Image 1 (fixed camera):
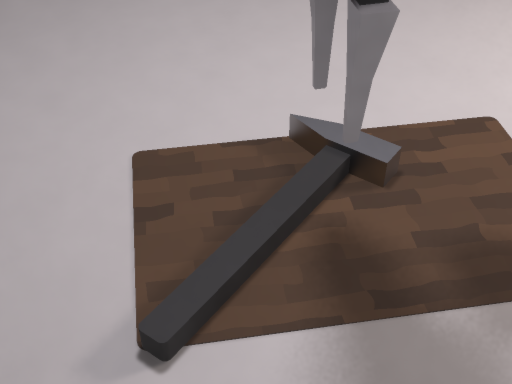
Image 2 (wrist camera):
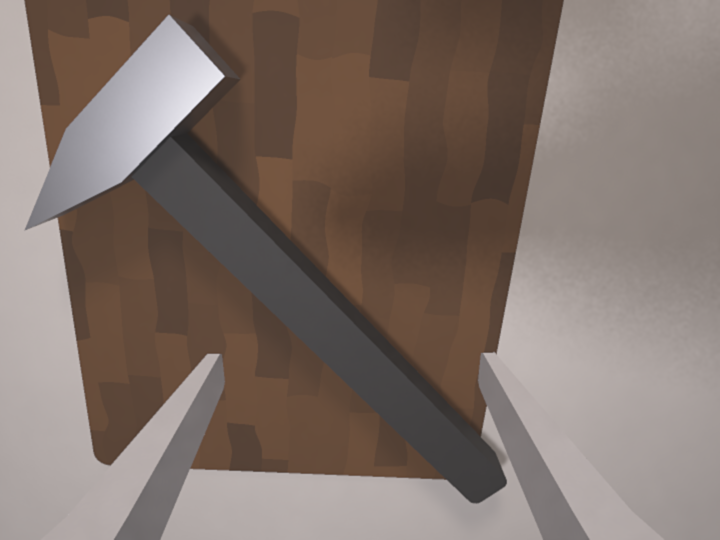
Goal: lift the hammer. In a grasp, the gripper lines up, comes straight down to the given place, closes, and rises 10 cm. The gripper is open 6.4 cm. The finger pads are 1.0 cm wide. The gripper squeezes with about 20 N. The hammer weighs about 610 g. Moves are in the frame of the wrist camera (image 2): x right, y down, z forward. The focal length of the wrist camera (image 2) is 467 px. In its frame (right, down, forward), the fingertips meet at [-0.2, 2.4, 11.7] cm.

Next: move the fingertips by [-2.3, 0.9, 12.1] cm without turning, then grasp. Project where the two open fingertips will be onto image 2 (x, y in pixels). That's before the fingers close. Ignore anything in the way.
[248, 335] and [374, 335]

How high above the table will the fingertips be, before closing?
1.2 cm

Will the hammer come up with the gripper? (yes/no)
no

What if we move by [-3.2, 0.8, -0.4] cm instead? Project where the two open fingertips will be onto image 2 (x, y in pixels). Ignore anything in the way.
[85, 402] and [351, 400]

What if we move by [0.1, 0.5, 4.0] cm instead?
[260, 356] and [452, 356]

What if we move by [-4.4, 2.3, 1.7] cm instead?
[87, 434] and [312, 432]

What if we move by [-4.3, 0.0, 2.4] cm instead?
[103, 351] and [317, 350]
